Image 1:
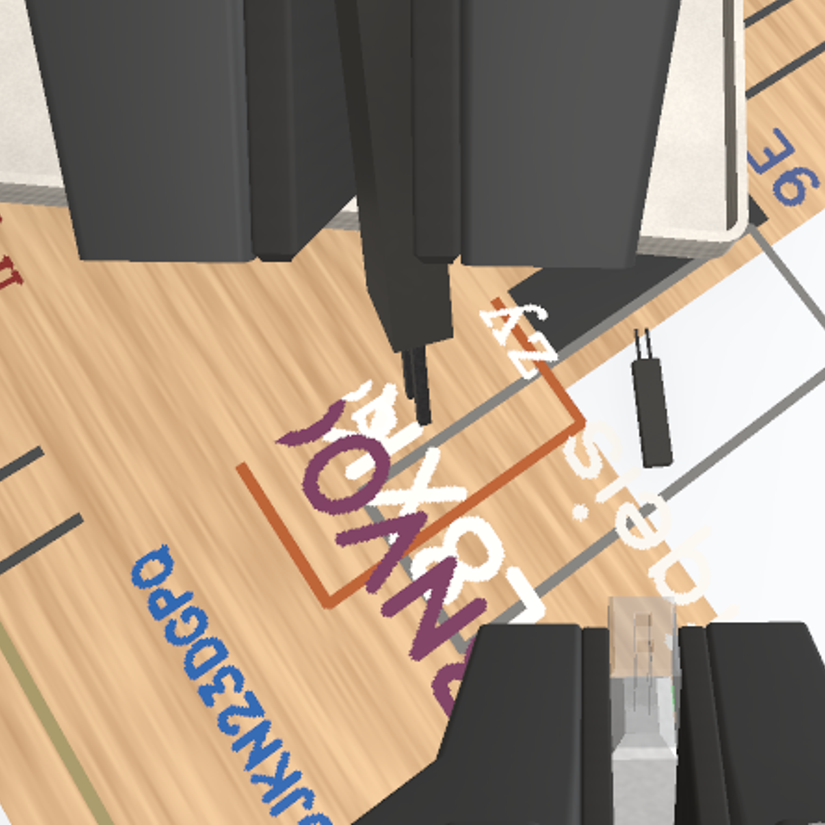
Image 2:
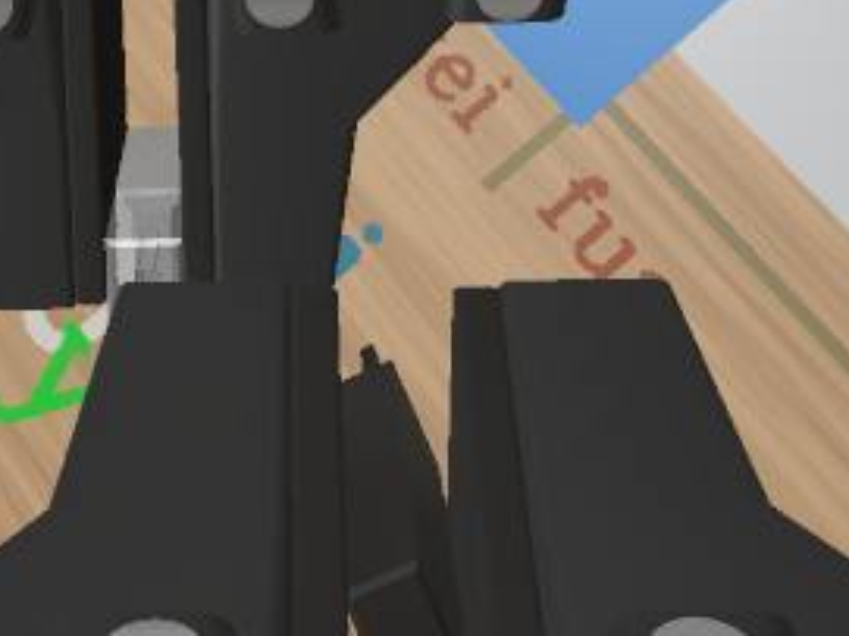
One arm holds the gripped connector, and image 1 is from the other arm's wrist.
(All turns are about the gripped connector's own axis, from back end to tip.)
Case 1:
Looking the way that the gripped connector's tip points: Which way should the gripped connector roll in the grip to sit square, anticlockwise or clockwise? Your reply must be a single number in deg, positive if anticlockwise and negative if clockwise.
-24
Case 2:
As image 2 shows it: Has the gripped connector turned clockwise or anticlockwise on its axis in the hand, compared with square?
Anticlockwise
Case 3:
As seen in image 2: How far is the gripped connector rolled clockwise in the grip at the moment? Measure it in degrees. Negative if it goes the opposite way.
-24
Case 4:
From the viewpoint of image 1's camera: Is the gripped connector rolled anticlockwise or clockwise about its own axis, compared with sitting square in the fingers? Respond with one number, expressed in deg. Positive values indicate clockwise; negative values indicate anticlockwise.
-24
